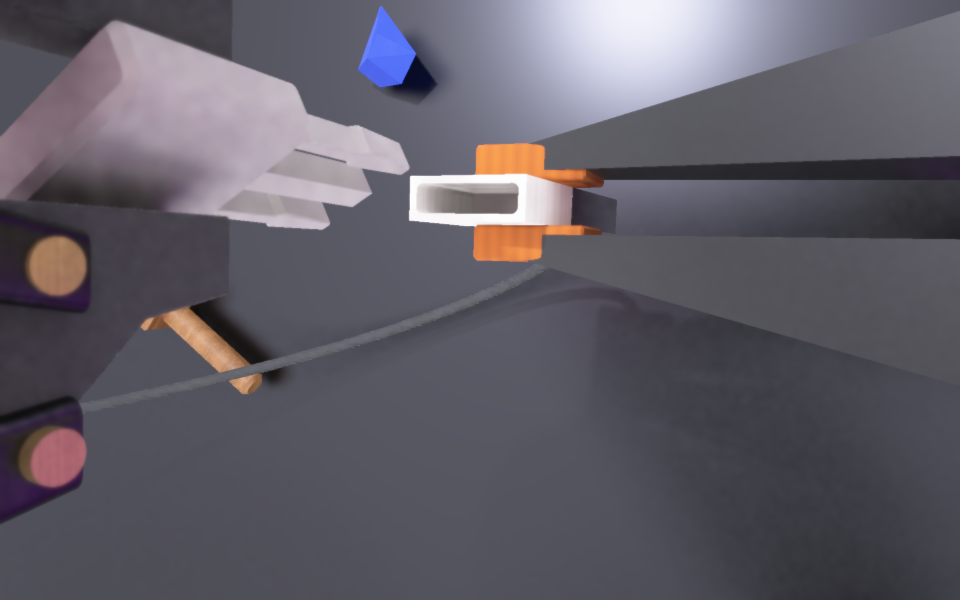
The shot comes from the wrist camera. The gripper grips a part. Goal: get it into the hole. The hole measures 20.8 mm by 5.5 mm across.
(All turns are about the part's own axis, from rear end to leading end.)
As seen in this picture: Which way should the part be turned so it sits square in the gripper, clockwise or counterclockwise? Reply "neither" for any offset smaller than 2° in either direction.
Clockwise
